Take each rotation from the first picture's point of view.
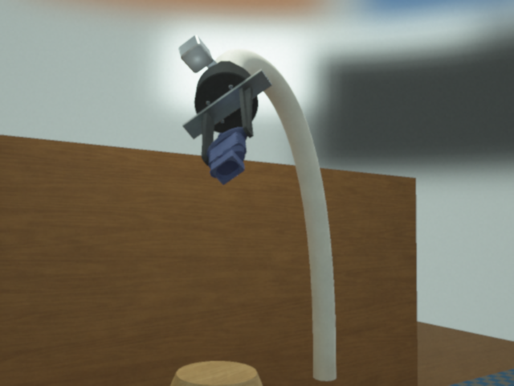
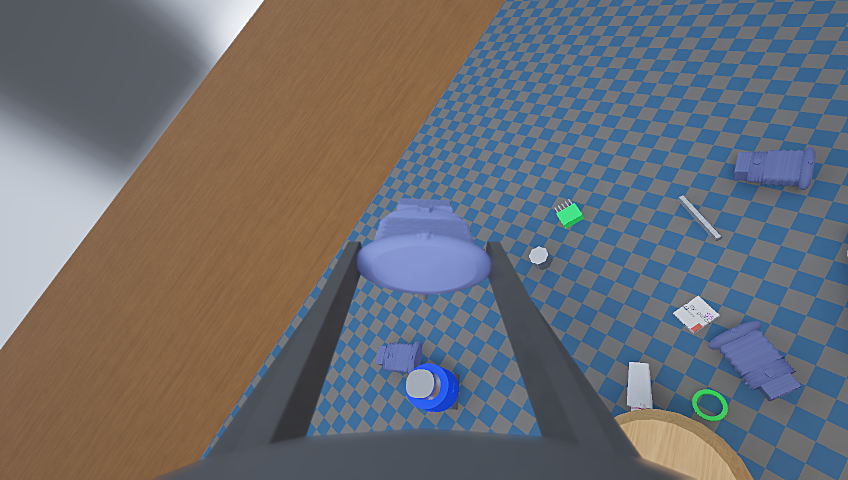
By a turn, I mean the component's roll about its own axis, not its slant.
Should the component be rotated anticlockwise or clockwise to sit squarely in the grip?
clockwise
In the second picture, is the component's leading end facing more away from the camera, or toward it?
away
